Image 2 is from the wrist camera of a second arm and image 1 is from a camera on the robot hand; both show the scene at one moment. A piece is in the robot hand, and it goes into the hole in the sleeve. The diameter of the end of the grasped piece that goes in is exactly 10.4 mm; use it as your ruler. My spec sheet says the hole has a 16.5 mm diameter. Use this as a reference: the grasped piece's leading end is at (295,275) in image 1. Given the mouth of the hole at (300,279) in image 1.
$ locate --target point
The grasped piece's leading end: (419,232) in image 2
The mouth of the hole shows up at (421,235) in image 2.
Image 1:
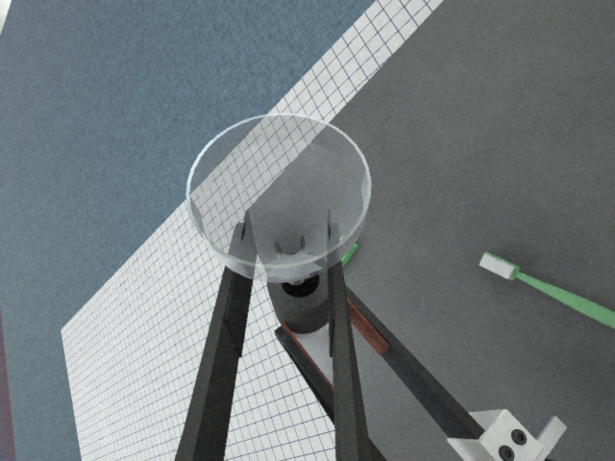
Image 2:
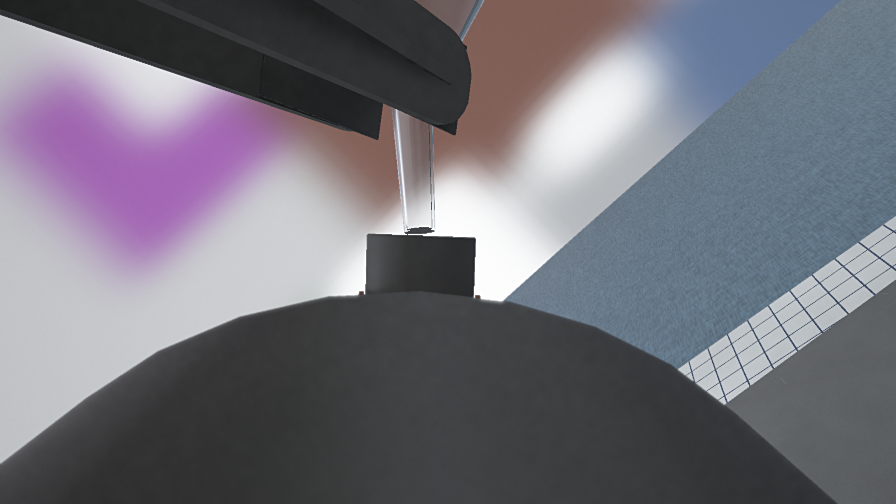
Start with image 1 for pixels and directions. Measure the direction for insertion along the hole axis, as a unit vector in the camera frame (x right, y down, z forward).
[0.05, 0.61, 0.79]
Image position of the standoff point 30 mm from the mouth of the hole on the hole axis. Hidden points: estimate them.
(294,238)
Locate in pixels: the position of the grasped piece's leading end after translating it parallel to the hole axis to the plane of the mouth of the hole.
(296,276)
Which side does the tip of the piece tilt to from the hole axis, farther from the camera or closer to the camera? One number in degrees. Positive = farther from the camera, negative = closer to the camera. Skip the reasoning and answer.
11
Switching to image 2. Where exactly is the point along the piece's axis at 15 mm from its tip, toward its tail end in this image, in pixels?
(416,174)
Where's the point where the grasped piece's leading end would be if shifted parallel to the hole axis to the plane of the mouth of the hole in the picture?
(419,235)
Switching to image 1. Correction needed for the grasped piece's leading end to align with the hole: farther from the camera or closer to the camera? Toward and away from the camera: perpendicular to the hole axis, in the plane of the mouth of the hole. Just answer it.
closer
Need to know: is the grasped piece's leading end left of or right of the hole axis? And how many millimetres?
1.5 mm left
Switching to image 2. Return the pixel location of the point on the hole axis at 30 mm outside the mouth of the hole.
(425,119)
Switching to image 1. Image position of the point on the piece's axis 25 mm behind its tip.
(291,253)
